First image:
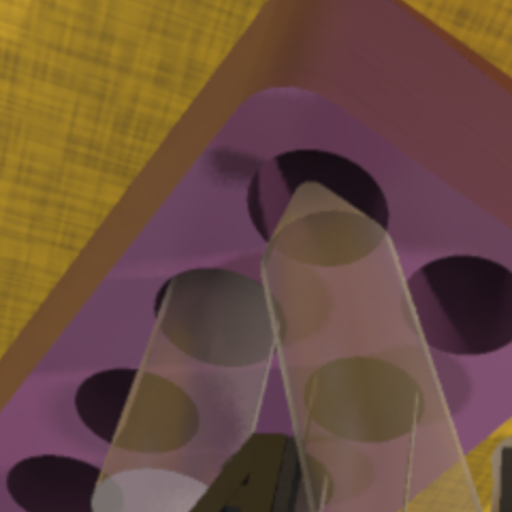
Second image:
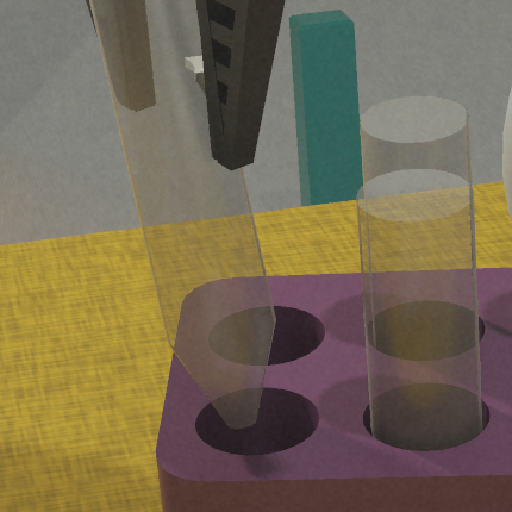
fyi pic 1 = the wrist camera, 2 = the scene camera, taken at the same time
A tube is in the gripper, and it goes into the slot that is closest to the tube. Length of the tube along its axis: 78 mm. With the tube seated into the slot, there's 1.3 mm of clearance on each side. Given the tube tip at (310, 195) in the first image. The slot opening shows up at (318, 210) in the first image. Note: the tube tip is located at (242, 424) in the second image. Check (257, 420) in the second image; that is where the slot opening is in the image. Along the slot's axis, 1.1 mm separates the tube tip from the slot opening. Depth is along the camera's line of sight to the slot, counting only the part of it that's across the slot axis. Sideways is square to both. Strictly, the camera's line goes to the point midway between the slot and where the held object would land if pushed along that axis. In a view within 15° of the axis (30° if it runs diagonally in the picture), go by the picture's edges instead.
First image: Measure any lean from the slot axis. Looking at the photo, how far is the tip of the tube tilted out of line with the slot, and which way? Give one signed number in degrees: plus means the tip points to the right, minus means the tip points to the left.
-16°
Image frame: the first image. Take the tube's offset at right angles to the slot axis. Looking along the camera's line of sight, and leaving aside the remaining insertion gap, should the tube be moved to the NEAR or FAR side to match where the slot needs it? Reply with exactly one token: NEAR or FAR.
FAR
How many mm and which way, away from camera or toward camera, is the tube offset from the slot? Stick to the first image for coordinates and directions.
3.2 mm toward the camera.
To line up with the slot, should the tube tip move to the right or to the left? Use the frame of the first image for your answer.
right
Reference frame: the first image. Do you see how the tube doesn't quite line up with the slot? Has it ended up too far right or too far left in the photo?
It's ended up too far left.
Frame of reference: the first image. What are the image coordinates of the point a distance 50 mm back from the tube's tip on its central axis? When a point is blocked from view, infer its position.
(374, 430)
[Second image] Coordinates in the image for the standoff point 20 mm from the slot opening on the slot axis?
(248, 321)
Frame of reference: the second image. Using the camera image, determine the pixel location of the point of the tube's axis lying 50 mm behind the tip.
(180, 146)
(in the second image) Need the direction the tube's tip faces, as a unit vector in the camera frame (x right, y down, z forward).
[0.22, 0.96, 0.19]
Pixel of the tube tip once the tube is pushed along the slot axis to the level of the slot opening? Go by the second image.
(243, 429)
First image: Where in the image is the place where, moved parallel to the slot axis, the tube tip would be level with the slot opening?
(311, 191)
